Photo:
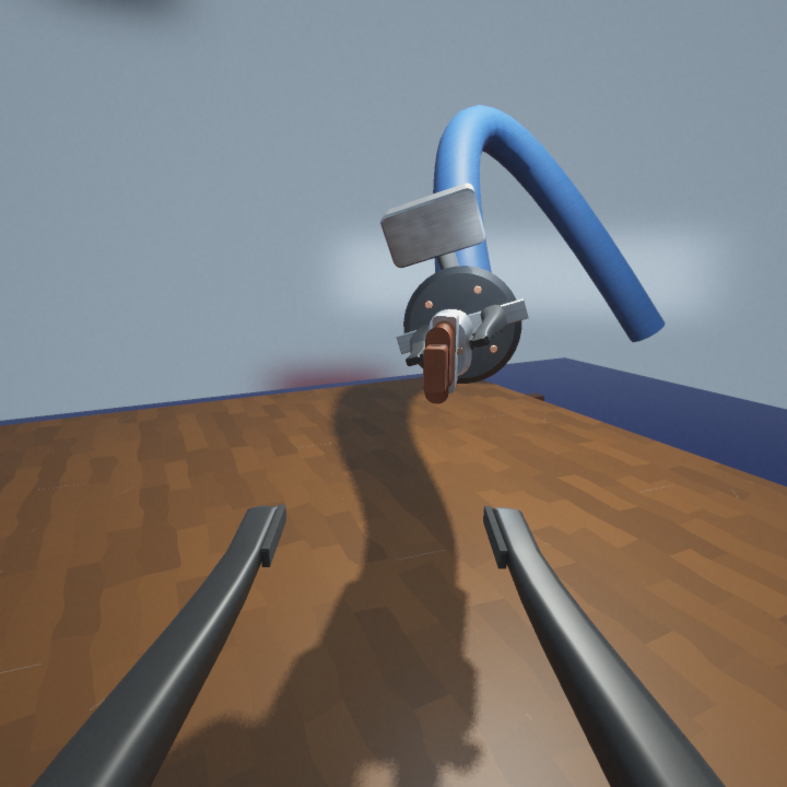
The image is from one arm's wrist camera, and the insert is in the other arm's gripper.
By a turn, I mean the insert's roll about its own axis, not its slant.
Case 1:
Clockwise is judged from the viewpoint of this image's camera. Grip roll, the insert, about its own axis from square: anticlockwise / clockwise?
clockwise
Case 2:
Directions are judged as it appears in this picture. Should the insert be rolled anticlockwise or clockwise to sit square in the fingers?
anticlockwise
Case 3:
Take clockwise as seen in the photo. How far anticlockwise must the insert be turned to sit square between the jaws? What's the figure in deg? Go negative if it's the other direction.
+17
